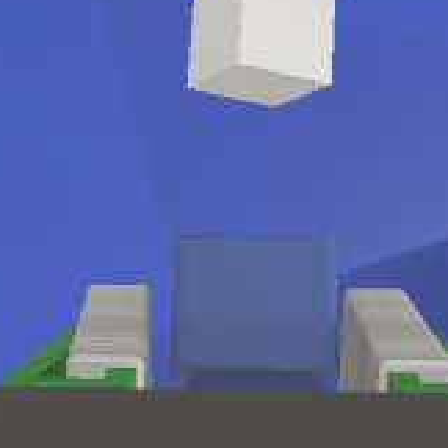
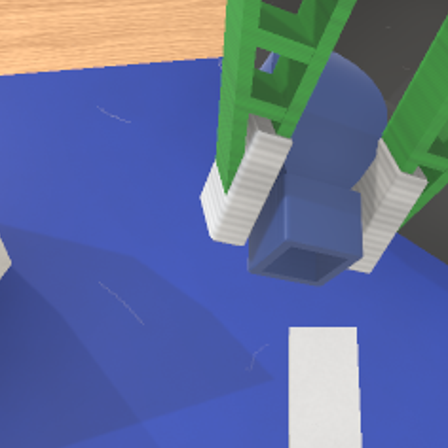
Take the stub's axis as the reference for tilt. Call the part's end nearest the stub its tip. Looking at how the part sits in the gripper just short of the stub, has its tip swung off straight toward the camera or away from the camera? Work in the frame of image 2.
Its tip has swung 6° away from the camera.
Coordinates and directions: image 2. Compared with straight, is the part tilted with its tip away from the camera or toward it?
It's tilted with its tip away from the camera.
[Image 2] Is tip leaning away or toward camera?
away
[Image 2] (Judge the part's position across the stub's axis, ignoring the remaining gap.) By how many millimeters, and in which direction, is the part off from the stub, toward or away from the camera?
4.0 mm away from the camera
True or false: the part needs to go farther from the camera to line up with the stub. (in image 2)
False
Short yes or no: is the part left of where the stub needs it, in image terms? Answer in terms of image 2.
Yes
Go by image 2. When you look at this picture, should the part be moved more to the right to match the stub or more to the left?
right
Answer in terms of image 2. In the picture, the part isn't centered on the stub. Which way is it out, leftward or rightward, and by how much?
Leftward, 2.8 mm
